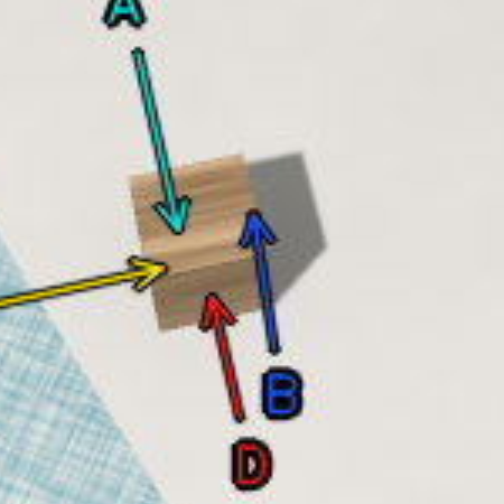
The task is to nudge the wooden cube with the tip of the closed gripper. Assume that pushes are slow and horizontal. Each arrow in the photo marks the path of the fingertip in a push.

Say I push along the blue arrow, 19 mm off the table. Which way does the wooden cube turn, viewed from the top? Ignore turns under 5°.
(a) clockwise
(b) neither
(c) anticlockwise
c
